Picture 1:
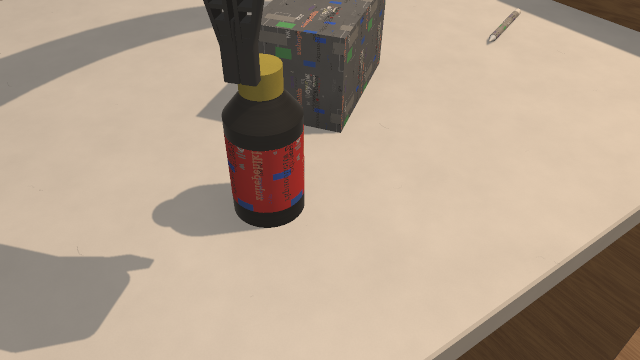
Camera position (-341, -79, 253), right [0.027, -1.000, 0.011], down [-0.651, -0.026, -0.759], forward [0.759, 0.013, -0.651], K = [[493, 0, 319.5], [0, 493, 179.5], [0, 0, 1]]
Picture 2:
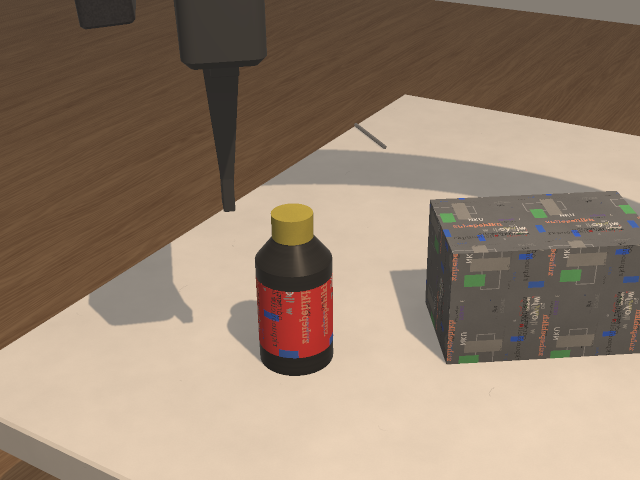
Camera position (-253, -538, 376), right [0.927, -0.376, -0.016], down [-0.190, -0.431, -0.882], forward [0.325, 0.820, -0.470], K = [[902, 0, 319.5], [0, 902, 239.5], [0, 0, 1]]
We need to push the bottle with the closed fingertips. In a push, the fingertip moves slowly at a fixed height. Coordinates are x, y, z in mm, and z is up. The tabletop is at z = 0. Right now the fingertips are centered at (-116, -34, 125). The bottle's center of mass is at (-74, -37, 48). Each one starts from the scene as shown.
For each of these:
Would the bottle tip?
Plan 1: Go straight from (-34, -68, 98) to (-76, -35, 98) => Yes
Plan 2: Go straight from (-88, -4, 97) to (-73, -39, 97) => Yes
